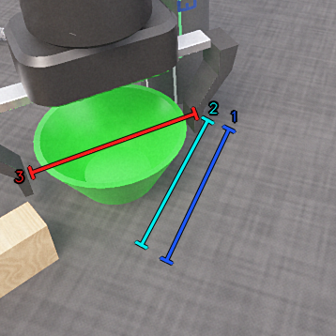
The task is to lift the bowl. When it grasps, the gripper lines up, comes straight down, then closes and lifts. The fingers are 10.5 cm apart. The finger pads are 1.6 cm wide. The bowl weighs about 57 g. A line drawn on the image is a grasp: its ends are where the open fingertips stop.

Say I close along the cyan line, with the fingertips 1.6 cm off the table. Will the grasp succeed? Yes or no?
No
